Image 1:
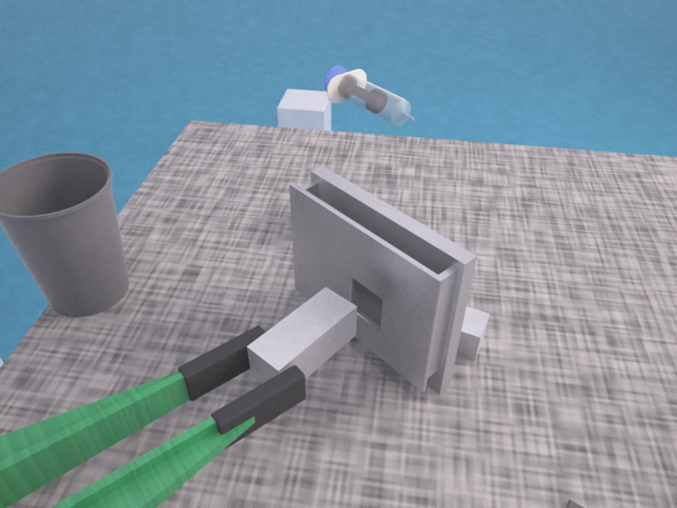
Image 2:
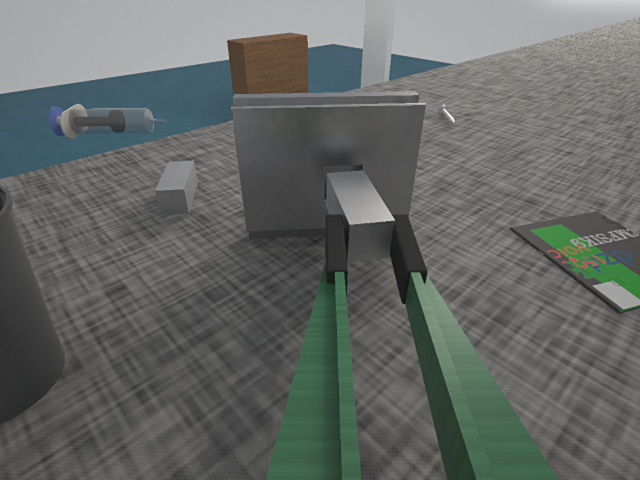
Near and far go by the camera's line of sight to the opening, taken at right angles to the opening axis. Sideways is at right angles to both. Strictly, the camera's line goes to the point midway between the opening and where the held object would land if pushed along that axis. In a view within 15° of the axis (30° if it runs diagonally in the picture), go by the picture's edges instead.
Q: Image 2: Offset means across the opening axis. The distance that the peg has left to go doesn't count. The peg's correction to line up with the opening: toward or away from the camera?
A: Away
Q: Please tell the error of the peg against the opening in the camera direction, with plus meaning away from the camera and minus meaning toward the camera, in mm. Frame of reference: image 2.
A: -4.2 mm
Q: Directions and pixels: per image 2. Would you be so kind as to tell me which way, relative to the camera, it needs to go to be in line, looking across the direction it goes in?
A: Away from the camera
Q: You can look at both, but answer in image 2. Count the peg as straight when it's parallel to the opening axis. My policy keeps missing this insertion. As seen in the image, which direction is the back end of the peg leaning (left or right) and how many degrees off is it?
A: Right, 5.6 degrees
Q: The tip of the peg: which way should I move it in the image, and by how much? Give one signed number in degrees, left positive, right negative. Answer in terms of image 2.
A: -5.6°
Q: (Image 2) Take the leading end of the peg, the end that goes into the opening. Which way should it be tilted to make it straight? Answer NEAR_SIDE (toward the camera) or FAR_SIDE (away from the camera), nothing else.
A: FAR_SIDE
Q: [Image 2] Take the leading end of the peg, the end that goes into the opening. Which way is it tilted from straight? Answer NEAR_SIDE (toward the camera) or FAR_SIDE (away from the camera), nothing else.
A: NEAR_SIDE
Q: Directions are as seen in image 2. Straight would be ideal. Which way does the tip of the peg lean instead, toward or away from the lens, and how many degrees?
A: Toward the lens, 1.9°
